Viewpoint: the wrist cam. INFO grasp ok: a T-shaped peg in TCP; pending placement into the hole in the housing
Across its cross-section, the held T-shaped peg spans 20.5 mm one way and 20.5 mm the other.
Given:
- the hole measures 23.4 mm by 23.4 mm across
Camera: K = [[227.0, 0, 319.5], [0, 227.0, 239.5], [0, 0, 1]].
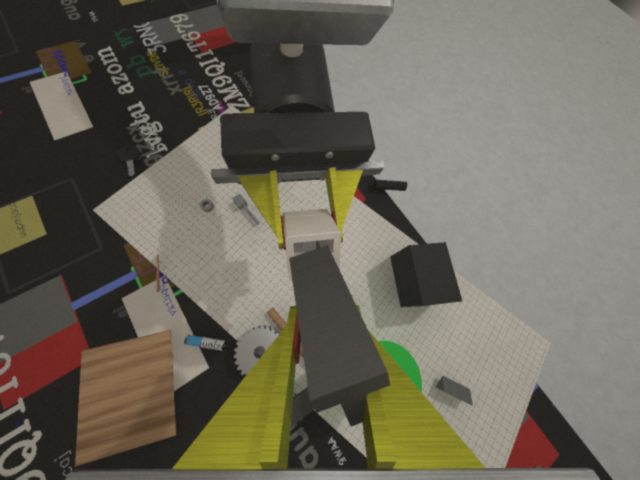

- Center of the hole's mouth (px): (314, 257)
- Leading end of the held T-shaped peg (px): (313, 267)
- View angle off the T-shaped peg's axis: 36°
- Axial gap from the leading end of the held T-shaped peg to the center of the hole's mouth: 15 mm
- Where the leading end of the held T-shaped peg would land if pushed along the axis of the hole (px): (309, 251)
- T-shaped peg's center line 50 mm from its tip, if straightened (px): (337, 355)

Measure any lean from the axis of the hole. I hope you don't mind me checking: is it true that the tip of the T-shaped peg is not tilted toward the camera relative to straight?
Yes

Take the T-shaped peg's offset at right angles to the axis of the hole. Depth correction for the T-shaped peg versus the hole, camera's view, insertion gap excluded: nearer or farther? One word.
farther

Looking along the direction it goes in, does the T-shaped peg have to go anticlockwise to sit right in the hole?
No

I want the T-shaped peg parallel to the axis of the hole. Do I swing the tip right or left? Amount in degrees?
Right, 1°
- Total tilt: 3°
